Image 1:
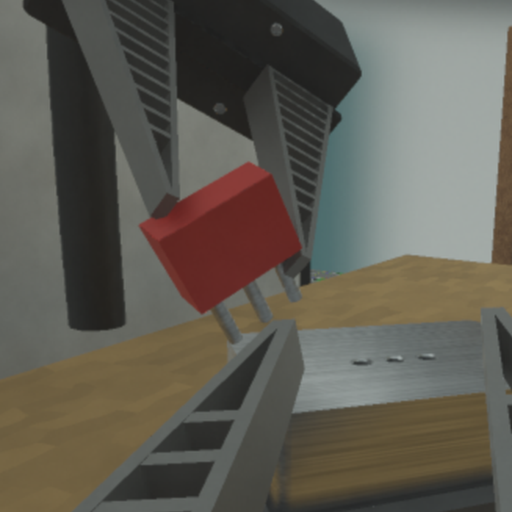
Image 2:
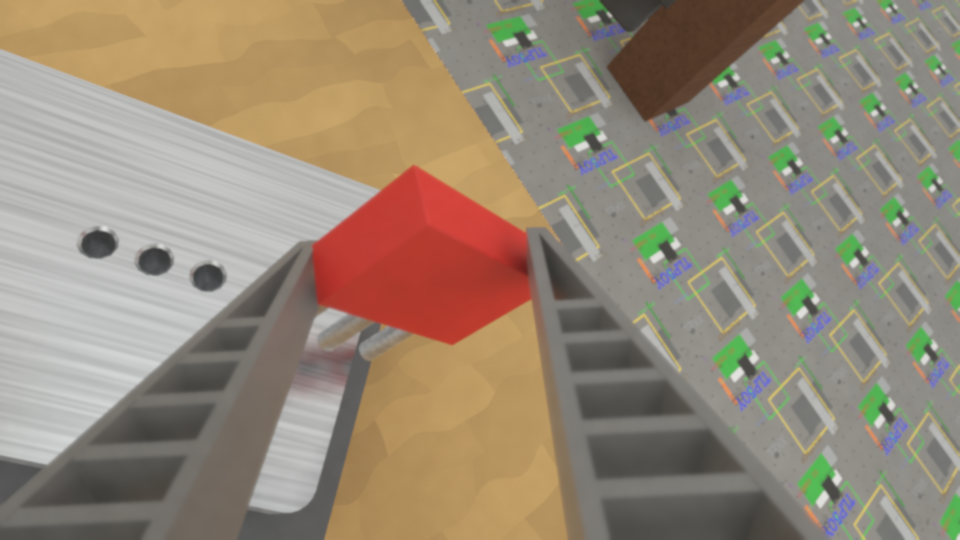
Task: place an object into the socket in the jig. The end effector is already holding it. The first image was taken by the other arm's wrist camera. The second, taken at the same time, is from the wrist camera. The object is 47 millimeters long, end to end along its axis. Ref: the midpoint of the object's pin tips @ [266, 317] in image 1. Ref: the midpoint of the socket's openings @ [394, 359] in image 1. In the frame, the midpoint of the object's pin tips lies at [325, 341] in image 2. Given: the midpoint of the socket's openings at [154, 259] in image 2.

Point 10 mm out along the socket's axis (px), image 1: [395, 331]
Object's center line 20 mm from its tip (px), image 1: [242, 271]
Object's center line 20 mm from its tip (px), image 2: [388, 299]
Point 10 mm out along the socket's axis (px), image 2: [150, 241]
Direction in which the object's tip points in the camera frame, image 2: [-0.76, 0.49, 0.43]
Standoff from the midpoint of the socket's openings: 14.2 mm
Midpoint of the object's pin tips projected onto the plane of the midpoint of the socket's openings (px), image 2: [315, 356]
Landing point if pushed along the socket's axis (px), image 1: [267, 358]

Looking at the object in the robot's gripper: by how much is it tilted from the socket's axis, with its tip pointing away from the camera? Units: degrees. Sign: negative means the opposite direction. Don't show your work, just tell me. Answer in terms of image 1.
+29

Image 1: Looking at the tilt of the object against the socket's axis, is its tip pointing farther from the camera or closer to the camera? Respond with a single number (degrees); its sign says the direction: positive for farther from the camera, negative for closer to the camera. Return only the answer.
+29

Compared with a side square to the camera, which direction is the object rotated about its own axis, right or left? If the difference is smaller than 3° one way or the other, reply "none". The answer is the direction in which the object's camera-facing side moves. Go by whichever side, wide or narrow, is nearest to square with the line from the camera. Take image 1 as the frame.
Right

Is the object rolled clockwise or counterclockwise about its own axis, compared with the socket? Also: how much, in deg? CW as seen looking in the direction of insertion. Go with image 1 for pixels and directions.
16° counterclockwise

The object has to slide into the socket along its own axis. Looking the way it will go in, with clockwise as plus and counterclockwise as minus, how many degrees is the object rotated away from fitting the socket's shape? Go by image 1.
-16°

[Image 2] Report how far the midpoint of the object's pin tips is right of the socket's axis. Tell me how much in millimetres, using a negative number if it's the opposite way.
+37.7

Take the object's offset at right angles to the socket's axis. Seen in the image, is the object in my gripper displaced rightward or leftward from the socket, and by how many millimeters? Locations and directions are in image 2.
Rightward, 37.7 mm
